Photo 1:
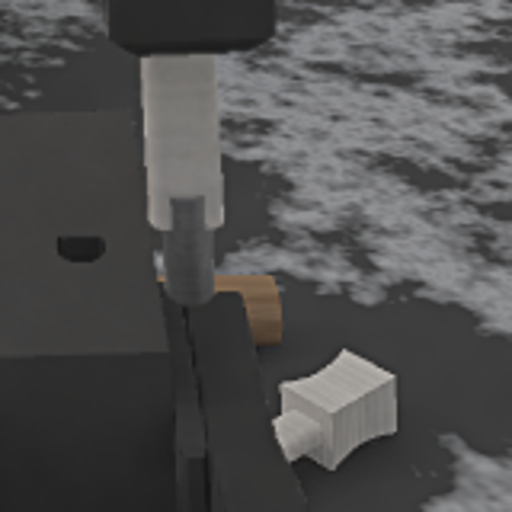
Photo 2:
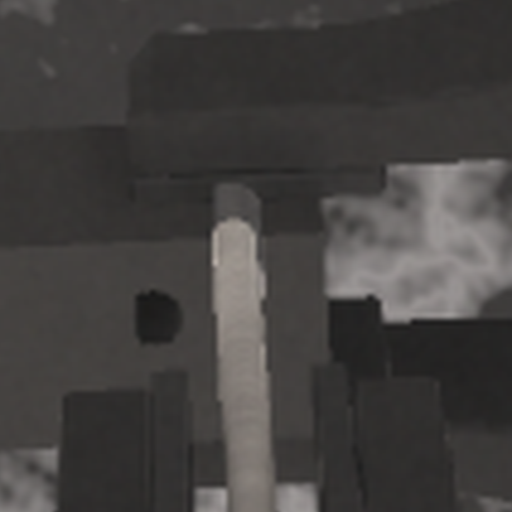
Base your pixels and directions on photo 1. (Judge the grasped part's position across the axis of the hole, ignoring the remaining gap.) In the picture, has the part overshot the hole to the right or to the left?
It has overshot to the right.
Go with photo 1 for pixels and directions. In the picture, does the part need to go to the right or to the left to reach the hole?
It needs to go to the left.
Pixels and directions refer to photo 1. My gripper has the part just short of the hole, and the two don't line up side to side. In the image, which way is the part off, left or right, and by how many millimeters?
Right, 9.2 mm
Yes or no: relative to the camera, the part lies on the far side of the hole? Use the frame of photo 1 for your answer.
No
